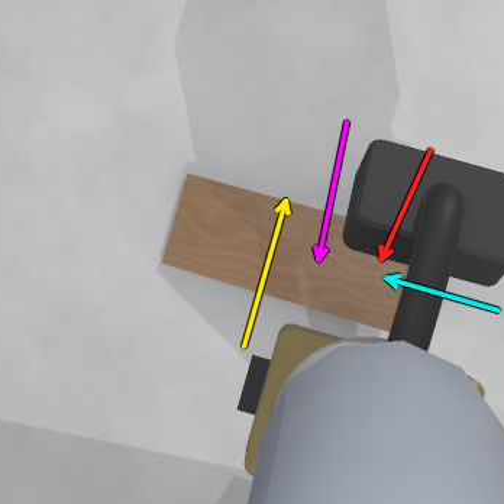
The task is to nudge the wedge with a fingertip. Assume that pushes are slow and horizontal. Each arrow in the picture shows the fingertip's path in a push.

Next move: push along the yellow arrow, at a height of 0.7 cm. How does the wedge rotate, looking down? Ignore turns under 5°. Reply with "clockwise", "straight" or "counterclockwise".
clockwise

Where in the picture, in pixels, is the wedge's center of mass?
[317, 259]

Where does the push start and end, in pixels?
From [244, 346] to [285, 200]
